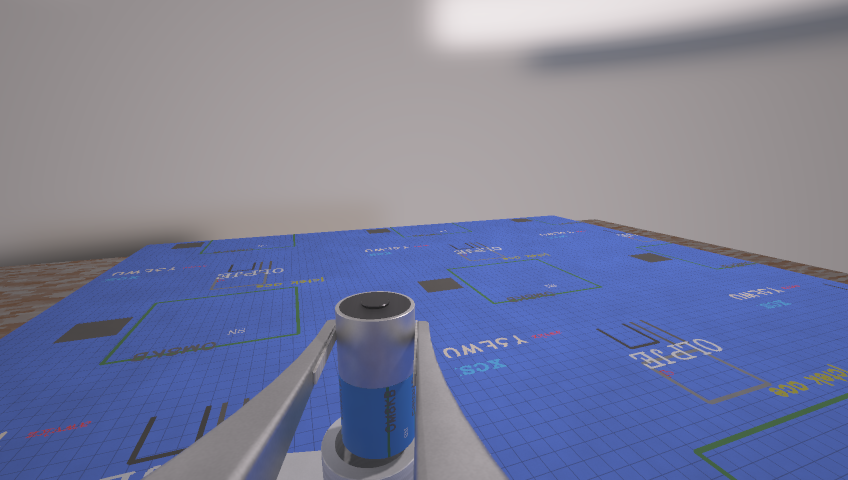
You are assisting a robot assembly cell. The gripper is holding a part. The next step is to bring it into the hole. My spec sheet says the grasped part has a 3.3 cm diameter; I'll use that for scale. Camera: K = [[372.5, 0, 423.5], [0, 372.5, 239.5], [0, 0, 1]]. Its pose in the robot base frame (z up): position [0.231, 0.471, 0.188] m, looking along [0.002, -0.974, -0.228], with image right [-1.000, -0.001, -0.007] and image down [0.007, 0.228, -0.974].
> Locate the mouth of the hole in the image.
[372, 438]
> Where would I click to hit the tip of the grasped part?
[379, 431]
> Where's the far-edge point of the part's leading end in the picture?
[377, 408]
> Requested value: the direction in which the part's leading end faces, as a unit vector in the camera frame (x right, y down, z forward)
[0.00, 0.98, 0.21]
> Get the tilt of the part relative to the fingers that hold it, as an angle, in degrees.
92 degrees
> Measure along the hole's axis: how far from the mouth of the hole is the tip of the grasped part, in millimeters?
5.6 mm
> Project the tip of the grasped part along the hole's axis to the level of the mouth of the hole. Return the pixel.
[379, 441]
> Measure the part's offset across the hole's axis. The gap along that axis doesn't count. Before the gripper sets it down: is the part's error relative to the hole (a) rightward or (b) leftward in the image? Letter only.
a
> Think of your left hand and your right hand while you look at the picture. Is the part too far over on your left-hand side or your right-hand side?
It's too far over on the right-hand side.
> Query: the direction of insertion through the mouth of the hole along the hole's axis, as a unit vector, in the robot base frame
[0.00, 0.00, -1.00]
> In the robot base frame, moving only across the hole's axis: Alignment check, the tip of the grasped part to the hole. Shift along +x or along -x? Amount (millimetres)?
+x, 3.6 mm
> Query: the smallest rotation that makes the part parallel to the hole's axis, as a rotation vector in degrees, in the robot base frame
[-1, 0, 0]
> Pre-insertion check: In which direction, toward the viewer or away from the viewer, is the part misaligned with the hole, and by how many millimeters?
Toward the viewer, 2.9 mm
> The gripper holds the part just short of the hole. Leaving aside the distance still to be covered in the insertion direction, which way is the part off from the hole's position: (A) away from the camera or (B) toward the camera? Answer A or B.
B
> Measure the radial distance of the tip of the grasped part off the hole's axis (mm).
4.3 mm
